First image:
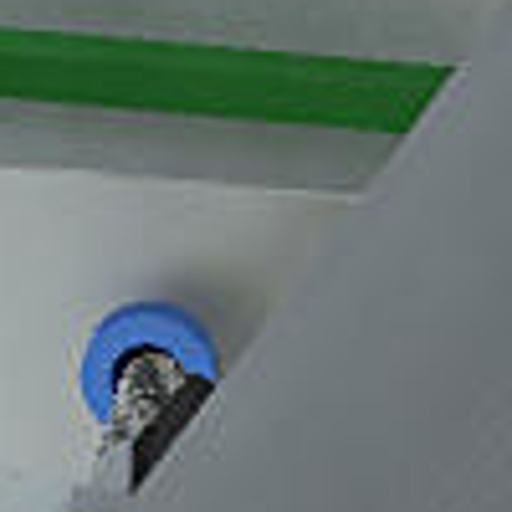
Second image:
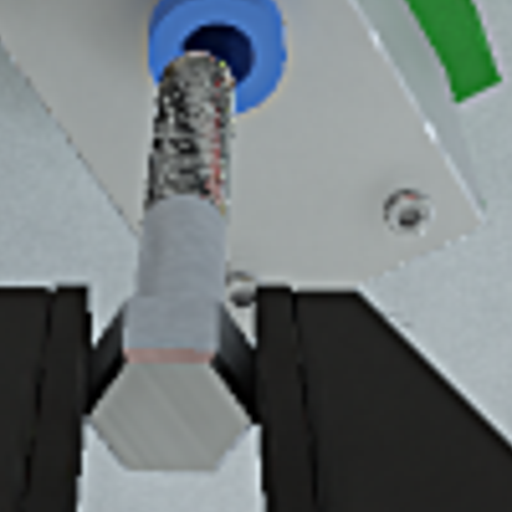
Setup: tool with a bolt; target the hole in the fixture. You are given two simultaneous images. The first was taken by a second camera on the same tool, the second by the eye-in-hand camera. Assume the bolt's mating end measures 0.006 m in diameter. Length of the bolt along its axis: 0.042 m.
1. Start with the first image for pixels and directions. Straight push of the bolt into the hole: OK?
No. Tilt the bolt's tail end 2° further from the camera, pivoting on its tip. Move the bolt 1.0 mm to the left and 1.5 mm further from the camera. Then push it straight in.
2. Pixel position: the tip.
[156, 388]
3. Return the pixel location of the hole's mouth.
[146, 379]
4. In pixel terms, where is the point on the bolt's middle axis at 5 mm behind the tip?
[152, 407]
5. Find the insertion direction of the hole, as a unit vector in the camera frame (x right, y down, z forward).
[0.13, -0.17, 0.98]
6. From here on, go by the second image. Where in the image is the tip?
[196, 83]
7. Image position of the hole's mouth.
[217, 57]
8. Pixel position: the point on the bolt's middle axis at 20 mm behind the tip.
[185, 220]
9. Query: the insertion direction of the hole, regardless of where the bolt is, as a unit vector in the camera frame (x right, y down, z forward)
[0.02, -0.37, 0.93]
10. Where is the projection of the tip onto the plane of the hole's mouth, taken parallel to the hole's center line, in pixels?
[195, 51]
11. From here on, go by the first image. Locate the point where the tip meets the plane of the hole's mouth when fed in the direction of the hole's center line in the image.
[163, 367]
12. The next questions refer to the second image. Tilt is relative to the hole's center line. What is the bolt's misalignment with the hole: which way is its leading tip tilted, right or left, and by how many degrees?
Right, 3 degrees
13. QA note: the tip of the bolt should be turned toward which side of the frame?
Left
